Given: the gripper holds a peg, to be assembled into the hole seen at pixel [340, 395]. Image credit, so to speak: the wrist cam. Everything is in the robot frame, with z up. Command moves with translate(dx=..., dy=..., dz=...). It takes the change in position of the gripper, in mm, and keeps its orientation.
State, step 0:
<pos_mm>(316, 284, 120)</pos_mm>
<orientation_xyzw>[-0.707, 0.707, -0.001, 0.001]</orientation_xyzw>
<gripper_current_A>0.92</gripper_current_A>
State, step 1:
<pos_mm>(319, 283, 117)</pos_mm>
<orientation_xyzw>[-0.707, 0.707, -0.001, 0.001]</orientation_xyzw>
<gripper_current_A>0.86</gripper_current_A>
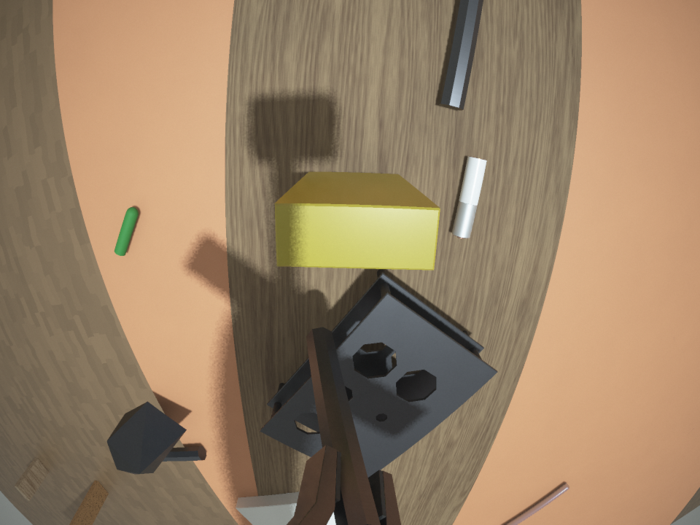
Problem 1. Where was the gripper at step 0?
(316, 284, 120)
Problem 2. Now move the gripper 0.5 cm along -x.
translate(dx=-5, dy=0, dz=0)
